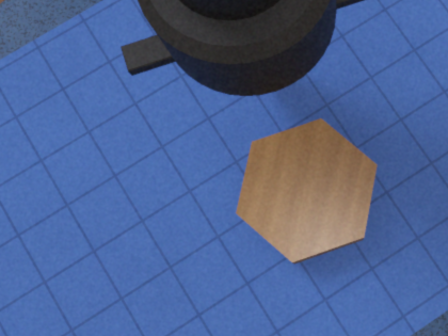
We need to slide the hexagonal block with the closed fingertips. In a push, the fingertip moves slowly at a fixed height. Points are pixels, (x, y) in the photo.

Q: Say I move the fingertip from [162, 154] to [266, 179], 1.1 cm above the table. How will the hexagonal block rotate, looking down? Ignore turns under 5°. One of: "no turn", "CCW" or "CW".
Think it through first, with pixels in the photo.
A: In the photo, it goes mostly right.
The center of mass is at [307, 191].
The push's line passes through the center of mass.
Pushing right, through the center of mass, slides it with almost no turn.
Answer: no turn
